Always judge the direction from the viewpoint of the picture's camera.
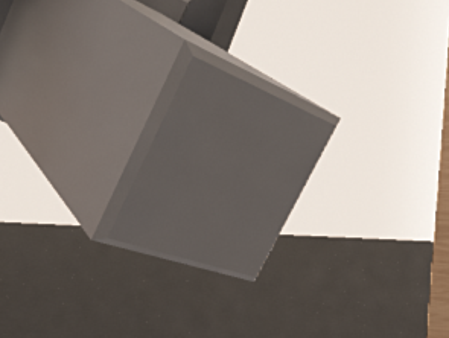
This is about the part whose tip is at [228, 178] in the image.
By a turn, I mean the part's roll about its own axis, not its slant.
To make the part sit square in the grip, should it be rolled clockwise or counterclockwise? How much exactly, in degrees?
20° clockwise

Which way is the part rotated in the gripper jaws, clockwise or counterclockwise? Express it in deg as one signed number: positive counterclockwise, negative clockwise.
20
